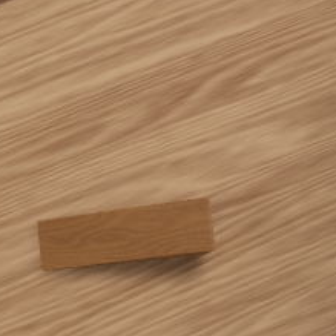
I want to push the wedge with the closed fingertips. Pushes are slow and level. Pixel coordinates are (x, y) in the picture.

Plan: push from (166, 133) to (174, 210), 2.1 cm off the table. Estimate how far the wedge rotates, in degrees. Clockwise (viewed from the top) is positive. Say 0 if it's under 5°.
13
